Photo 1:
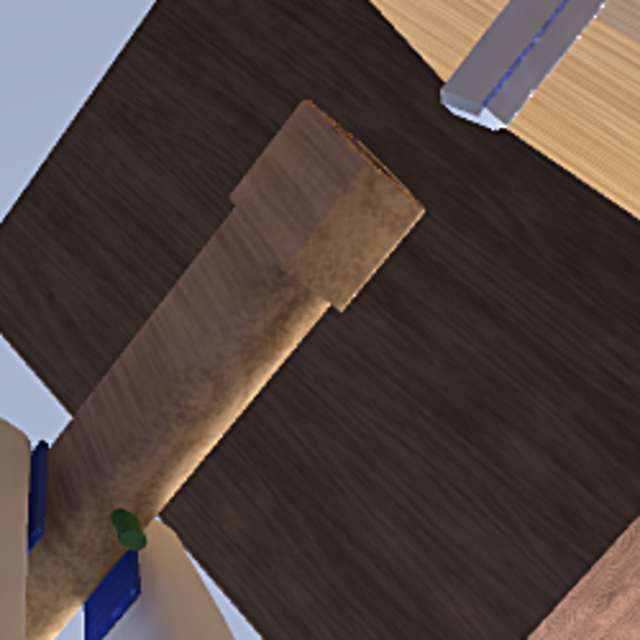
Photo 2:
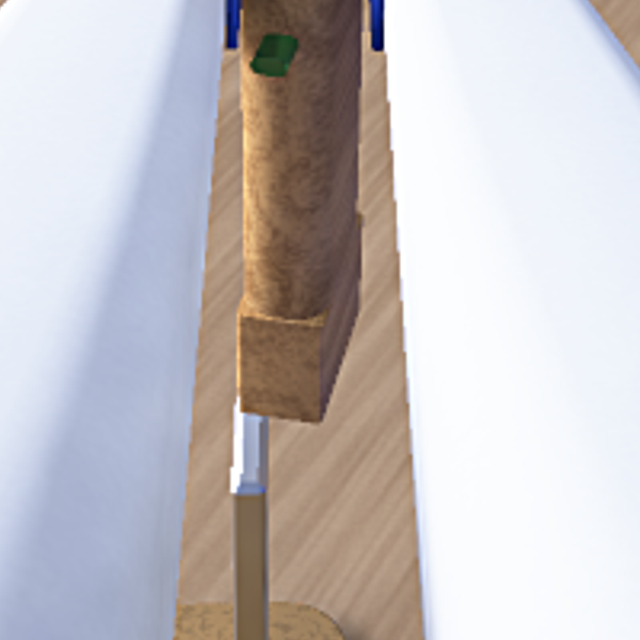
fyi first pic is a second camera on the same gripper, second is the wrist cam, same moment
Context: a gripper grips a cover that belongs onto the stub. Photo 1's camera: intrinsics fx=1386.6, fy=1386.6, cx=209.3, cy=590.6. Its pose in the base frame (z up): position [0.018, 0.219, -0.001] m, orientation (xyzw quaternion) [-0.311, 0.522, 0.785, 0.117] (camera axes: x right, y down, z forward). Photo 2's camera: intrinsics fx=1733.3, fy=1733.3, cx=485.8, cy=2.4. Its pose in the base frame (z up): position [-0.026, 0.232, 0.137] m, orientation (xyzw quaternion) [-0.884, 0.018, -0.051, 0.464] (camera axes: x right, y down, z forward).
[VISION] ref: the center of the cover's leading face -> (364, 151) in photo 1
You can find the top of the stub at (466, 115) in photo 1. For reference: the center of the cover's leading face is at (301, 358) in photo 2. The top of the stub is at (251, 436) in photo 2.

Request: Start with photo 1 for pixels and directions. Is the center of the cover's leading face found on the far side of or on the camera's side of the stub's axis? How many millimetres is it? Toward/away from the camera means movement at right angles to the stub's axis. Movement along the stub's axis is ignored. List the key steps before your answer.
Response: Photo 1: leading end at (364, 151), stub at (466, 115)
Photo 2: leading end at (301, 358), stub at (251, 436)
Let g be the gap along the axis, d the offset away from photo 1's camera, and s the offset to the right in photo 1
s ≈ -6.2 mm
In photo 1 it looks 9.3 mm out along the axis: 0.99 g + 0.1 d = 9.3
In photo 2 it looks 8.3 mm out along the axis: 0.66 g + 0.72 d - 0.2 s = 8.3
Solving: g = 9.3 mm, d = 1.3 mm
Final answer: far side, 1.3 mm

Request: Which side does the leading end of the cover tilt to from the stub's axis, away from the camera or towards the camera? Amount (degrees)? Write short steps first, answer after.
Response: If it were straight, the cover would be seen about 88° from end-on
It's seen about 93° from end-on
Its tail end leans 93 - 88 = 5° away from the camera, so its leading end points towards the camera
Final answer: towards, 5°

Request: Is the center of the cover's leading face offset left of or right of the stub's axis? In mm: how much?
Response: left, 6.2 mm

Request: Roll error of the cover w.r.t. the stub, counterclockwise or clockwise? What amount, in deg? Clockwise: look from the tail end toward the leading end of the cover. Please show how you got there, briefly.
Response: Across its leading end, its midline runs from (333, 126) to (393, 175)
Matched to the stub, that would run from (331, 124) to (396, 178)
So it's rolled about 13° clockwise
Final answer: clockwise, 13°

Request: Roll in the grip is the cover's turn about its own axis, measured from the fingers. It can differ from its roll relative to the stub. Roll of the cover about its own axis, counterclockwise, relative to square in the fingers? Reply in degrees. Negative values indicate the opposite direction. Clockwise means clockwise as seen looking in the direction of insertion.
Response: -13

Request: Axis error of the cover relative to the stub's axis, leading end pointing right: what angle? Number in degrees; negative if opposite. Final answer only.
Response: 1

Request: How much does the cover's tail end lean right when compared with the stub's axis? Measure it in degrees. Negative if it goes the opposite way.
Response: -1
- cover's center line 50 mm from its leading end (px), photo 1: (91, 492)
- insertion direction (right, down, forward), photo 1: [0.61, -0.75, -0.26]
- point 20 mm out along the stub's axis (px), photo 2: (250, 309)
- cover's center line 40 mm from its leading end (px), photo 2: (304, 54)
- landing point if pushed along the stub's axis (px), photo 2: (300, 415)
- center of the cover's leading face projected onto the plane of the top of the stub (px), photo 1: (419, 78)
